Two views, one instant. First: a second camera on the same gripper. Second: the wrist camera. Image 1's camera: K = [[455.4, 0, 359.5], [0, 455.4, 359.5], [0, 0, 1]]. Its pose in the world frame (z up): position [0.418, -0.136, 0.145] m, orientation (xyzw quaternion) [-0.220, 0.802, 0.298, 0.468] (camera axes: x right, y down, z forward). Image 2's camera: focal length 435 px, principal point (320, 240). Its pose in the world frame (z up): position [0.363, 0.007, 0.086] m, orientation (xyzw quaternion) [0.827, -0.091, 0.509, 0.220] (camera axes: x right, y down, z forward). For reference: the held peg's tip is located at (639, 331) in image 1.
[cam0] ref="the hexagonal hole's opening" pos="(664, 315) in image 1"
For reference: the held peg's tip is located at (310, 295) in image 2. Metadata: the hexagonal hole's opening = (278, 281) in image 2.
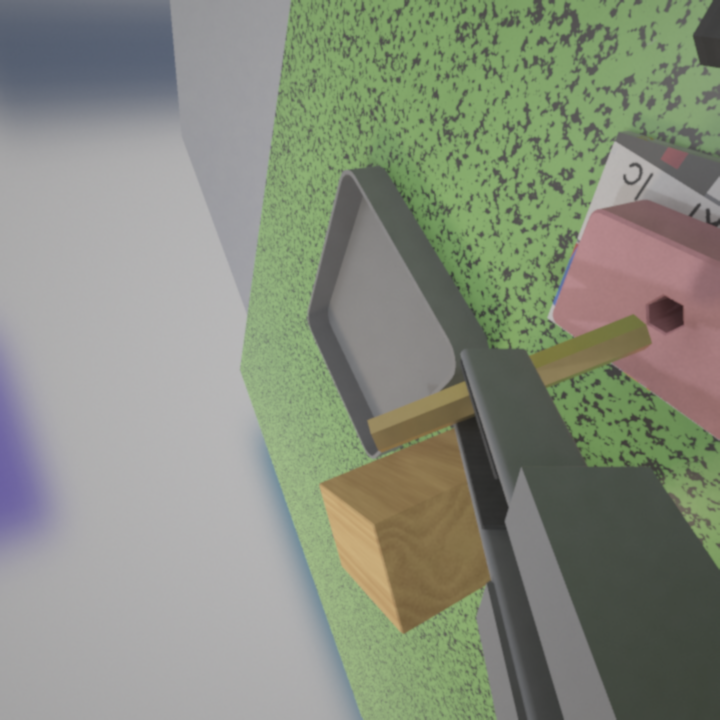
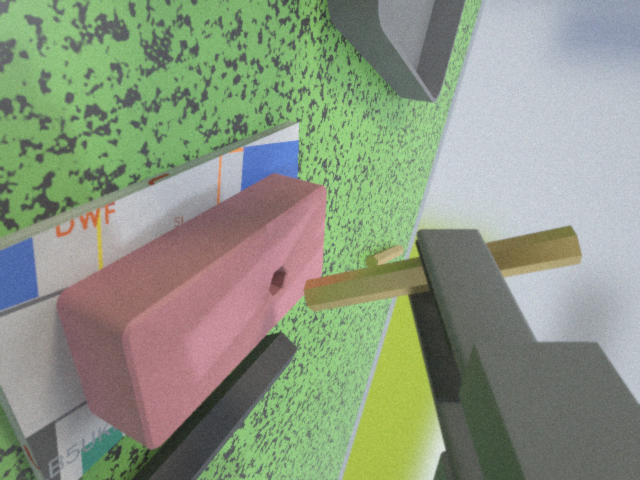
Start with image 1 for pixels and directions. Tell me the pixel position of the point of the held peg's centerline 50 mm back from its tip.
(452, 405)

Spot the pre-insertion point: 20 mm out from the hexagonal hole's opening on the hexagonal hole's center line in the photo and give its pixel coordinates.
(613, 334)

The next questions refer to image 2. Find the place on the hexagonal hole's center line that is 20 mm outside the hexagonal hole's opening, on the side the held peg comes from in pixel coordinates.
(335, 302)

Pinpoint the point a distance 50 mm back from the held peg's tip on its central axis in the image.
(483, 262)

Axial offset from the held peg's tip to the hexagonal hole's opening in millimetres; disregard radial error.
12.4 mm

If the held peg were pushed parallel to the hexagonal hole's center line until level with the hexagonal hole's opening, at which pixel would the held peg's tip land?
(275, 283)

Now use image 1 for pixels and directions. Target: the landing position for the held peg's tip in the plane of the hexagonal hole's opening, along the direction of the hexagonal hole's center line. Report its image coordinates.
(669, 320)

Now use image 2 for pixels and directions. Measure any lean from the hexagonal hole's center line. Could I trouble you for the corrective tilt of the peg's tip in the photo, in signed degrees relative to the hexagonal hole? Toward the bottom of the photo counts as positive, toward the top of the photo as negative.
-29°

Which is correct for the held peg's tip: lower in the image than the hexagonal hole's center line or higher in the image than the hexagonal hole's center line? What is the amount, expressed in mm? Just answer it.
Lower, 0.8 mm

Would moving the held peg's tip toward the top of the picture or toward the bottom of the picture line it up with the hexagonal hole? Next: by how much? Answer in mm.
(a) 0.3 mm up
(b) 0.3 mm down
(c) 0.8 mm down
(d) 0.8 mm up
d

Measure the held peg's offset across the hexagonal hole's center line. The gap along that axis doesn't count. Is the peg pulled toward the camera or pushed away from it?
pulled

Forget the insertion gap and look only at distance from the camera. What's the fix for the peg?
Move it away from the camera.

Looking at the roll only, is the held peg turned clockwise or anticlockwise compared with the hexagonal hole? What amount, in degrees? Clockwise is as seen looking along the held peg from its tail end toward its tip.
Anticlockwise, 6°

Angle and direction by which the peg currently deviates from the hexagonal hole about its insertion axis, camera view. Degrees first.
6° counterclockwise

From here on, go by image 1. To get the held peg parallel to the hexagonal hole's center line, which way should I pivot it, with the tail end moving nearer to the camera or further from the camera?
Nearer

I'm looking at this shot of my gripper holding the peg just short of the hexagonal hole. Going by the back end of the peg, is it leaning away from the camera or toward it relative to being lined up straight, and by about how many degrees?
Away from the camera, 29°
